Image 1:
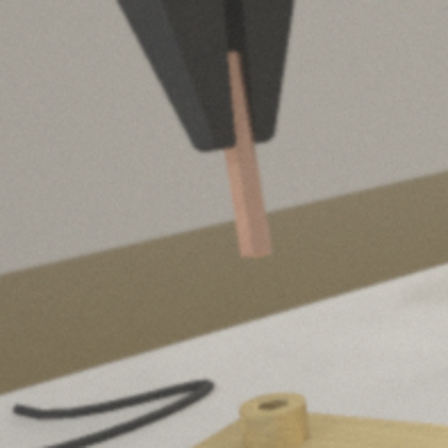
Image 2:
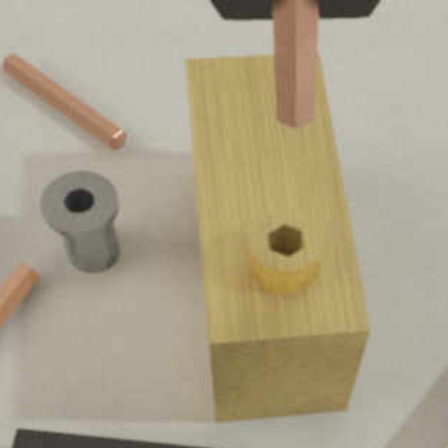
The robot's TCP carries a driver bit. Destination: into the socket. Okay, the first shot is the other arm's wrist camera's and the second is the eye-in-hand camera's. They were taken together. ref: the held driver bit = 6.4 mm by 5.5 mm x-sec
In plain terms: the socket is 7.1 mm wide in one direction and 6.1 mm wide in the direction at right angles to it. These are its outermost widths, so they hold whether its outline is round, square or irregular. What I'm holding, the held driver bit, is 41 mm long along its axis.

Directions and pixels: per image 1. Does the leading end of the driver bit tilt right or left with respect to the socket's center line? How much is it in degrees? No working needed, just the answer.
Right, 2°

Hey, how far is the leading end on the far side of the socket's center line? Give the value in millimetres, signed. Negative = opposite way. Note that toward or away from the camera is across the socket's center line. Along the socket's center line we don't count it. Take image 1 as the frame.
-0.5

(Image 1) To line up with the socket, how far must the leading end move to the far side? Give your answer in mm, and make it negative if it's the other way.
0.5

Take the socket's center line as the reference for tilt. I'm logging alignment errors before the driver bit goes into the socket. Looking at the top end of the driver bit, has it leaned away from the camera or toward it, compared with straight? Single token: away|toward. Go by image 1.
away

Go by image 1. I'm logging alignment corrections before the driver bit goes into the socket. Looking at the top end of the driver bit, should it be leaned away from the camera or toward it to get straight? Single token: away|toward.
toward

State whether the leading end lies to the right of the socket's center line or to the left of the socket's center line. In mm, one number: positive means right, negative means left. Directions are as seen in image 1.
0.6
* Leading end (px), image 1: (257, 255)
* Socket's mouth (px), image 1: (272, 403)
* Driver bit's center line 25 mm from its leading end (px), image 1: (237, 131)
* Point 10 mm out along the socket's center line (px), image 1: (266, 356)
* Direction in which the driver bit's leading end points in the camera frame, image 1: [0.16, 0.99, 0.03]
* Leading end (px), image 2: (295, 113)
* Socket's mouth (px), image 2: (286, 239)
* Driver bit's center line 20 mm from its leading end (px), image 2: (295, 11)
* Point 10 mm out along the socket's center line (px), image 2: (288, 205)
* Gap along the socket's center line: 31.1 mm
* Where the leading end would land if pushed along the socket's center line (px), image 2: (285, 235)
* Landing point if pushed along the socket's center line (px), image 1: (275, 404)

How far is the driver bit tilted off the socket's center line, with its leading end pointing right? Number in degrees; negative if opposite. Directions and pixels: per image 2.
3
